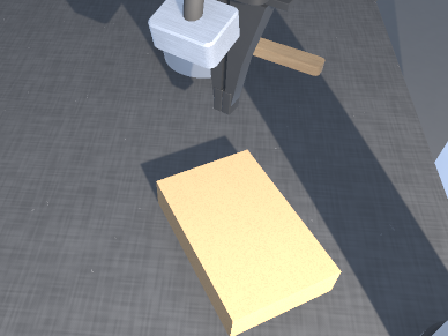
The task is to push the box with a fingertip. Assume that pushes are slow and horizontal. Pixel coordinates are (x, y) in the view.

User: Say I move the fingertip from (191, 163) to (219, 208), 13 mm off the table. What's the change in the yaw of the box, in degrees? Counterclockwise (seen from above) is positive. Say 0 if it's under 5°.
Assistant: 0
